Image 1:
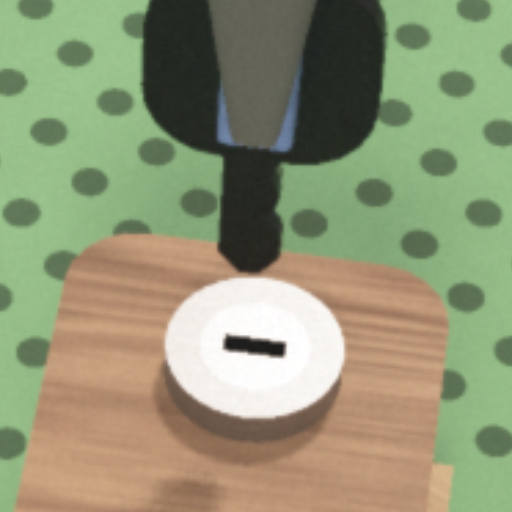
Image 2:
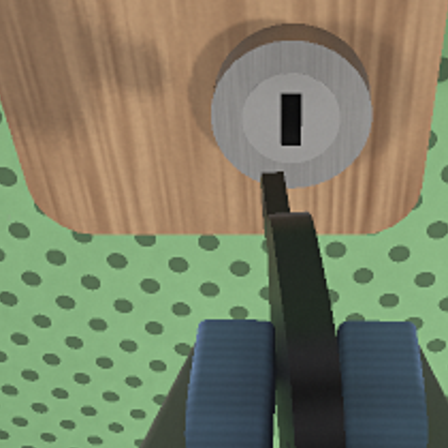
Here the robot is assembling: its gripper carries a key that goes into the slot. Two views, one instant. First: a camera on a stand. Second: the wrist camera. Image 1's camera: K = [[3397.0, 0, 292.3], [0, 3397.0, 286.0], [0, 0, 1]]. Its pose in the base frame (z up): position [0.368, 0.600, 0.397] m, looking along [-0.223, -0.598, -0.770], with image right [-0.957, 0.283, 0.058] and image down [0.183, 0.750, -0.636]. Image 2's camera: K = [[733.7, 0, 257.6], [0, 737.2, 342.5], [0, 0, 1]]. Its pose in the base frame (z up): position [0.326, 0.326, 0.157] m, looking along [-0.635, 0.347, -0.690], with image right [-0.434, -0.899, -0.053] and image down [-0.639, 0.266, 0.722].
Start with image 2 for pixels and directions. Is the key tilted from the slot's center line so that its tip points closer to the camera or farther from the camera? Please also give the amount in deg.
farther, 1°

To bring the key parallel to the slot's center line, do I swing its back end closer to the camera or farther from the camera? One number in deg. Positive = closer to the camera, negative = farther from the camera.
-1

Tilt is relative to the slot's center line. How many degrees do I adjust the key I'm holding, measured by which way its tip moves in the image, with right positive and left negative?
7°

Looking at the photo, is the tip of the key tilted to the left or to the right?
To the left.

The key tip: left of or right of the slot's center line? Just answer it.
left
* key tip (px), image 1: (249, 266)
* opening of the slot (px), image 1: (254, 346)
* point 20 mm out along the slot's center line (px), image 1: (262, 243)
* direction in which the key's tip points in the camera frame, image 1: [-0.06, 0.73, 0.69]
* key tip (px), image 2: (271, 186)
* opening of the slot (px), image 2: (290, 120)
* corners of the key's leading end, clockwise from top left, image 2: (260, 178), (281, 177), (281, 193), (261, 195)
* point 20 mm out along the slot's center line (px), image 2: (287, 205)
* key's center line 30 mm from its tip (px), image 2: (297, 367)
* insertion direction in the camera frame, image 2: [0.05, -0.72, 0.69]
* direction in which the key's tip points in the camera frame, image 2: [-0.07, -0.71, 0.70]
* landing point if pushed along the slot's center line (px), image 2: (276, 112)
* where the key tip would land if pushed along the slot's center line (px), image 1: (242, 357)
